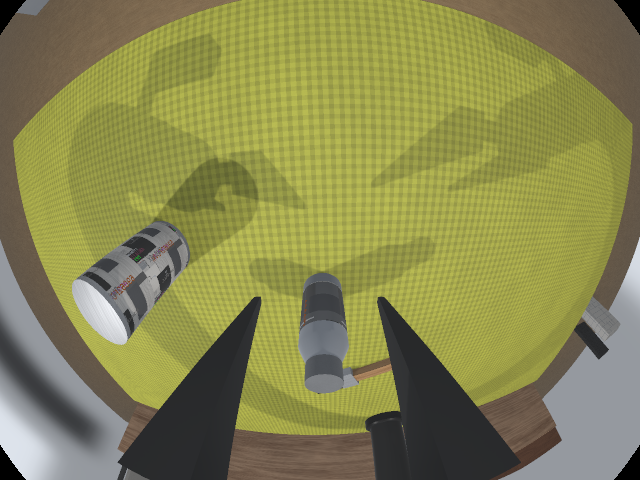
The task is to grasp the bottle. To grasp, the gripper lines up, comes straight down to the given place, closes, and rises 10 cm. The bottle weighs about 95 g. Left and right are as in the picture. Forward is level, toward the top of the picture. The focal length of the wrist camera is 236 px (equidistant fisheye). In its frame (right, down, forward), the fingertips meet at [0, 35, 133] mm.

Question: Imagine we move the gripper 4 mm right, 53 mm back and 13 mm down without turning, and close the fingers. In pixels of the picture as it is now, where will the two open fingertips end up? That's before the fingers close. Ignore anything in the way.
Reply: [279, 342] and [368, 341]

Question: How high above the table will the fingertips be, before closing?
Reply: 89 mm

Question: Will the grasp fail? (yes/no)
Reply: yes

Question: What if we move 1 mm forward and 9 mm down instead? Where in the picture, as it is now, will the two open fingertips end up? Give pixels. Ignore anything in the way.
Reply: [263, 289] and [374, 289]

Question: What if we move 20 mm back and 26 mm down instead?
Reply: [272, 298] and [366, 298]

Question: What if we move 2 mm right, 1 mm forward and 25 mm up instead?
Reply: [254, 327] and [390, 326]

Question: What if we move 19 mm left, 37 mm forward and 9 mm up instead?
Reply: [212, 249] and [350, 250]
